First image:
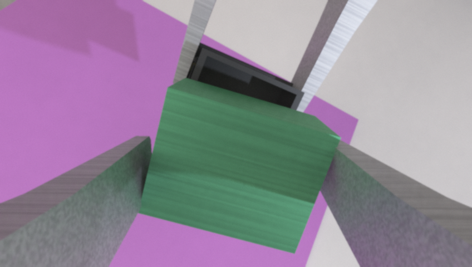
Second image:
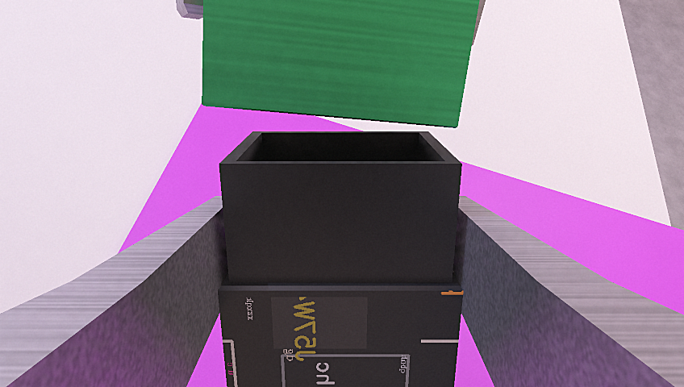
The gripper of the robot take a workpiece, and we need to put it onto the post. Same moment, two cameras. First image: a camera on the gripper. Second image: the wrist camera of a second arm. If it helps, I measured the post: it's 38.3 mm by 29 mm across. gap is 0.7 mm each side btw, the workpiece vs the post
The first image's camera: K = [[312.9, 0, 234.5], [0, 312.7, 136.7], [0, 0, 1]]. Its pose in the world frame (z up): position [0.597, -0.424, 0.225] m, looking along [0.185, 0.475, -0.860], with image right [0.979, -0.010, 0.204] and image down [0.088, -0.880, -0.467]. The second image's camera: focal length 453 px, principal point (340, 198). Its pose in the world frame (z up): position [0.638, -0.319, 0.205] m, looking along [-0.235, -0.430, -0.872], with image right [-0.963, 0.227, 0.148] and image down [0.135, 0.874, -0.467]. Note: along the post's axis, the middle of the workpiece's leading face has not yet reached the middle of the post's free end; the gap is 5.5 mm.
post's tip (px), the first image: (238, 110)
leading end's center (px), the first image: (236, 145)
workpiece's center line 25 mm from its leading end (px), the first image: (235, 173)
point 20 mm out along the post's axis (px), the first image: (246, 123)
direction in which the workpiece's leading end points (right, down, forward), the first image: [0.01, -0.27, 0.96]
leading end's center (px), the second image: (325, 107)
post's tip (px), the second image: (340, 144)
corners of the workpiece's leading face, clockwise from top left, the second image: (201, 106), (226, 92), (406, 108), (457, 128)
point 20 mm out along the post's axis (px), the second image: (340, 31)
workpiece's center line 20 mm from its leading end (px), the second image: (335, 3)
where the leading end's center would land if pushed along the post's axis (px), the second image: (325, 134)
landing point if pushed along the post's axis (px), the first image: (234, 141)

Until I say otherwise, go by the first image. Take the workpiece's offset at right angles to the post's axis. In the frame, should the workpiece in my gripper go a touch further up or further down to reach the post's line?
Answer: up

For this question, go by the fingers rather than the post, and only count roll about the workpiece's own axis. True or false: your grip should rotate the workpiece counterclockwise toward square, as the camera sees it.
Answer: True

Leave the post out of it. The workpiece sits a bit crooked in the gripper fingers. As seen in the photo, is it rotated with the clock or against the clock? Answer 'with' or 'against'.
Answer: with

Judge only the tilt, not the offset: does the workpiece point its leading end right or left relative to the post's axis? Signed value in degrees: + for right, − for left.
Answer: 6

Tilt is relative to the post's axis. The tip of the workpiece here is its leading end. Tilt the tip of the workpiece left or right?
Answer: Left

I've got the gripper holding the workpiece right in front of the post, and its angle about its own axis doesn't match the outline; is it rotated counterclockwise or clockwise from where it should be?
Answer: It's rotated 7° counterclockwise from where it should be.

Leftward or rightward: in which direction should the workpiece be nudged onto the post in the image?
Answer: Rightward

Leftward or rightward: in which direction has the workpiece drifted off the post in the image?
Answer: Leftward

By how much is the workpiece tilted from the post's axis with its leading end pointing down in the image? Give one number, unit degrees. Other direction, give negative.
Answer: 0

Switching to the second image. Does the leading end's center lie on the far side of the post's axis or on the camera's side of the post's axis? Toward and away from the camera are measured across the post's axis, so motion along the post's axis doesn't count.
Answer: far side

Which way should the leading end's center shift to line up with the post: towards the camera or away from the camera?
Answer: towards
